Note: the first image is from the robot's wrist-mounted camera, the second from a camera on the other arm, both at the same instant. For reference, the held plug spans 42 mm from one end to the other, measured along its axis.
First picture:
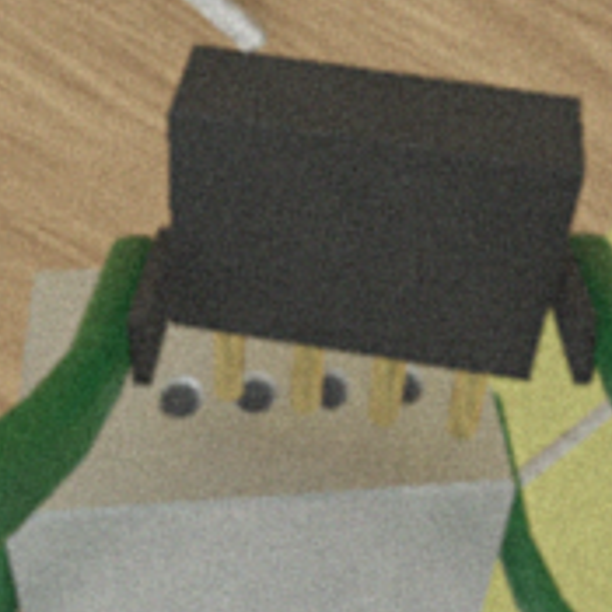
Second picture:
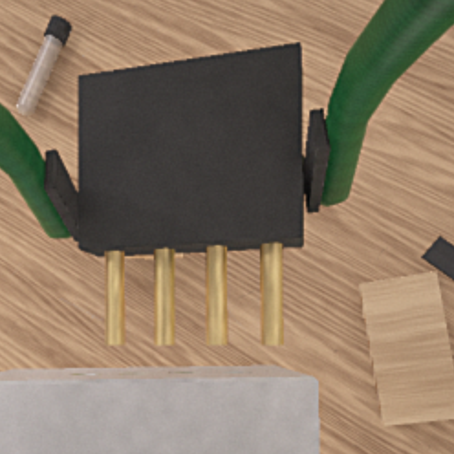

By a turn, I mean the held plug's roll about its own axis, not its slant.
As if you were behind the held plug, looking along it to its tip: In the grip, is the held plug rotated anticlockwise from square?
No
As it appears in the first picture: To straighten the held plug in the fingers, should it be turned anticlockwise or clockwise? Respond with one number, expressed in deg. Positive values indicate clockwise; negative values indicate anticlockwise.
-7
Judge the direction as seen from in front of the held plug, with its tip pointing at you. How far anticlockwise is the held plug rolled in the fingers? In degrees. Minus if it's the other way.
7
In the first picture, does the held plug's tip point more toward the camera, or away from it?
Away
